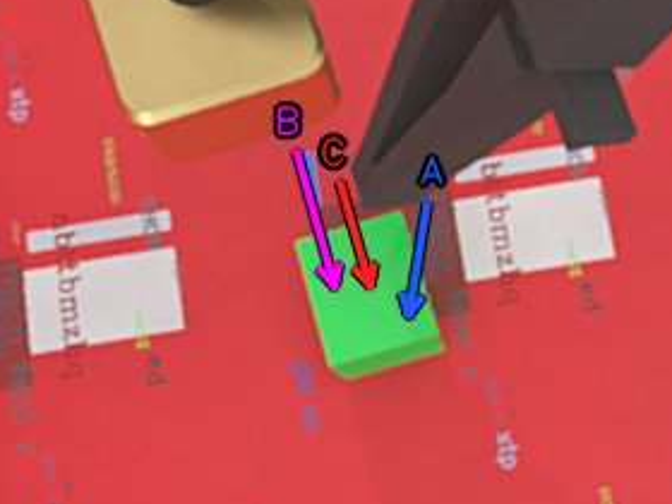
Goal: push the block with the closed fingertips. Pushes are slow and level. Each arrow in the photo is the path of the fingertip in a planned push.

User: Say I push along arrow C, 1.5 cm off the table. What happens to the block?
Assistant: It slides along with almost no turn.
